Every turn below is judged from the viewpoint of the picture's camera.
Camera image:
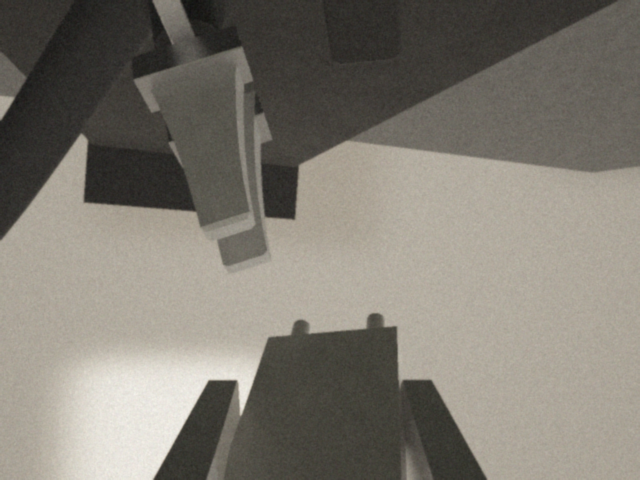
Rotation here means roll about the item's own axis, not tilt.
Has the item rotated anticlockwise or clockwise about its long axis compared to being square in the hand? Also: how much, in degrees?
Anticlockwise, 11°
